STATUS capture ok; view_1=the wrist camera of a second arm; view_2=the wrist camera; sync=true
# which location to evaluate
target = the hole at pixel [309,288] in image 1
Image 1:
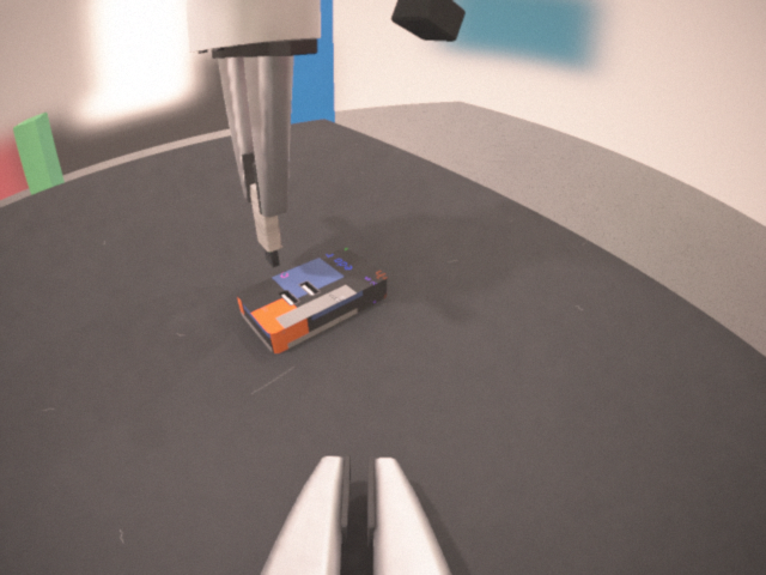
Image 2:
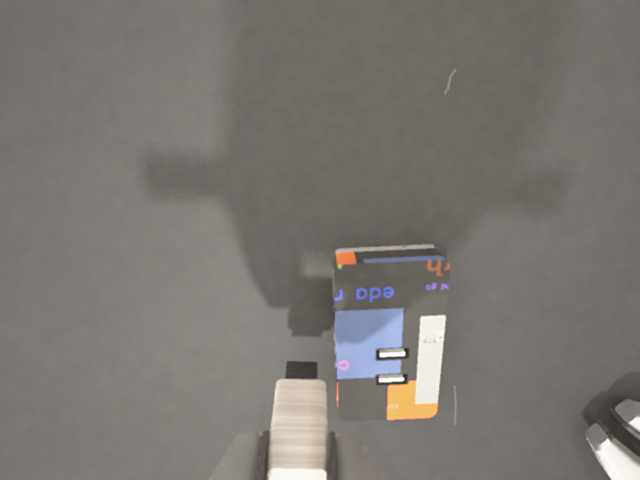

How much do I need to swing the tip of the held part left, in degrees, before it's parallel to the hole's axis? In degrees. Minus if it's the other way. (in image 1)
0
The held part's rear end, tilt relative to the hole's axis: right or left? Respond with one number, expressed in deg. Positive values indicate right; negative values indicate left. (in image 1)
0
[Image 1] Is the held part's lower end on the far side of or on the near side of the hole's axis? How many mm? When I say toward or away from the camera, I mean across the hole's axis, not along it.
31 mm to the far side
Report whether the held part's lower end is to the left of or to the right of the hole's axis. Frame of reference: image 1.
Left
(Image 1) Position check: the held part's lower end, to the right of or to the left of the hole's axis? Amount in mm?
18 mm left
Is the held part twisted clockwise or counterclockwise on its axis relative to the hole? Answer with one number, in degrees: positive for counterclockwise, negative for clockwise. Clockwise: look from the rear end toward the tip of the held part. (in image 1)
-5
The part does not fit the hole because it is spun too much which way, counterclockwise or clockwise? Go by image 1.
clockwise
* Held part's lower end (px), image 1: [272, 262]
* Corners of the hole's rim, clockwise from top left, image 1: [299, 284], [307, 281], [319, 291], [311, 295]
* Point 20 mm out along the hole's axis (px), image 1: [305, 255]
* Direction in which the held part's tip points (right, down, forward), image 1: [0.00, 0.82, 0.58]
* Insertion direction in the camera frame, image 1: [-0.01, 0.81, 0.58]
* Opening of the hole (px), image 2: [392, 354]
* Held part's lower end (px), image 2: [302, 365]
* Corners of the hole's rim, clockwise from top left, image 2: [376, 349], [409, 347], [408, 358], [376, 360]
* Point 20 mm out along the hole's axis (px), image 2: [403, 392]
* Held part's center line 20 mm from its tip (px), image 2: [300, 405]
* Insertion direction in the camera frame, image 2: [-0.02, -0.39, 0.92]
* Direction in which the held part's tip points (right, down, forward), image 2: [-0.01, -0.39, 0.92]
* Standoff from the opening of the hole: 0 mm
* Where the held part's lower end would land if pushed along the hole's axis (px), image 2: [302, 365]
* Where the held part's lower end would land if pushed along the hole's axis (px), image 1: [272, 262]
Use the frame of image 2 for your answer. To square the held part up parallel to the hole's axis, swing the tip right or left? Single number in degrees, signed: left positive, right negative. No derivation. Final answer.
0
